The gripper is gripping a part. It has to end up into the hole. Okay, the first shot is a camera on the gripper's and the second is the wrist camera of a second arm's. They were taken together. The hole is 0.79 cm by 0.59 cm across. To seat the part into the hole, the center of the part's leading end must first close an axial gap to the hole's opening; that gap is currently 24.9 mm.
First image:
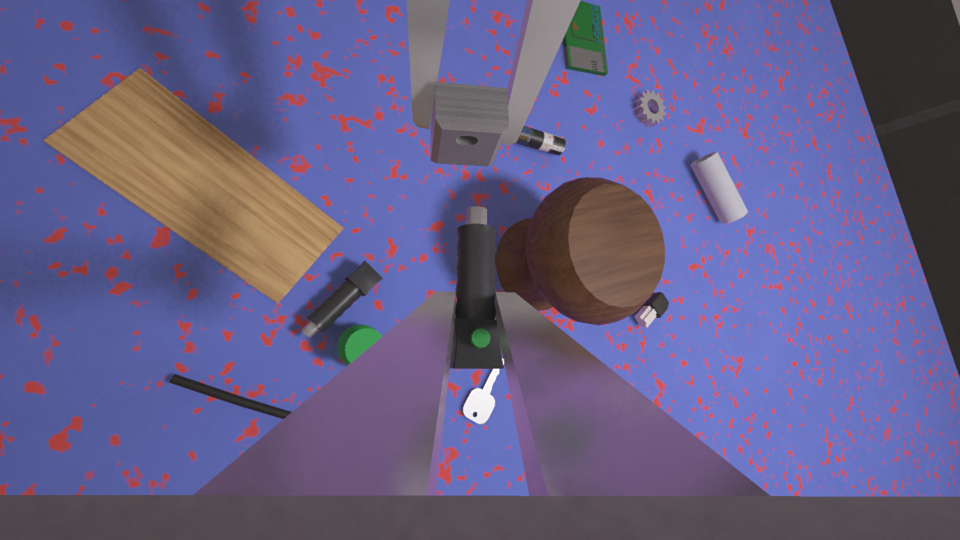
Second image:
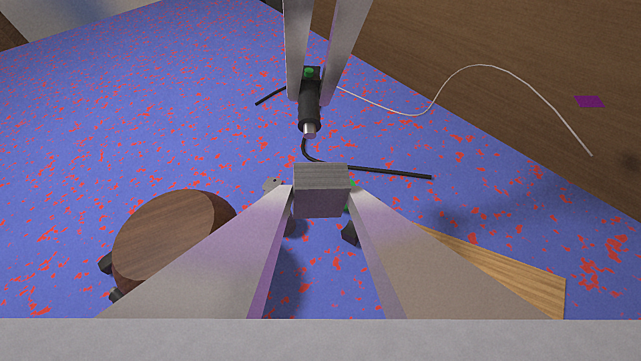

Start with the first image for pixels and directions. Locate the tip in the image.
(476, 209)
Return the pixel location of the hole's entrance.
(467, 140)
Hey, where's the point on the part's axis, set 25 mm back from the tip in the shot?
(475, 279)
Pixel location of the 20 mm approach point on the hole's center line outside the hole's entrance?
(468, 192)
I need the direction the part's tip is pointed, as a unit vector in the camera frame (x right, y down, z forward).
[0.01, -0.97, 0.25]
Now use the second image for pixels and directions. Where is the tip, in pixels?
(309, 136)
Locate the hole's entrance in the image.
(320, 169)
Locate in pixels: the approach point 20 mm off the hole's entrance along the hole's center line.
(316, 139)
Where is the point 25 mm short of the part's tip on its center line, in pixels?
(308, 105)
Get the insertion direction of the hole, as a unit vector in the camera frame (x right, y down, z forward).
[0.09, 0.83, -0.55]
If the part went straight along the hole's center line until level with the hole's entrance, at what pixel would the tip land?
(313, 172)
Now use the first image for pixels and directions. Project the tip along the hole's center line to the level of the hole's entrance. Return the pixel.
(474, 145)
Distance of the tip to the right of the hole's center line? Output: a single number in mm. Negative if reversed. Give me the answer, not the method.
2.7
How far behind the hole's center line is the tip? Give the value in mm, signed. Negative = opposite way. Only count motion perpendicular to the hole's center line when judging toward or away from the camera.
3.2
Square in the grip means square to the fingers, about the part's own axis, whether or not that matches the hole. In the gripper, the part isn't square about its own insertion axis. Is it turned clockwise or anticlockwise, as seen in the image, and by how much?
clockwise, 8°
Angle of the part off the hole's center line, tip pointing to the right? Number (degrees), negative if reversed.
2
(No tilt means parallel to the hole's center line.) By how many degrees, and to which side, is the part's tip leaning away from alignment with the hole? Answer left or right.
2 degrees, right
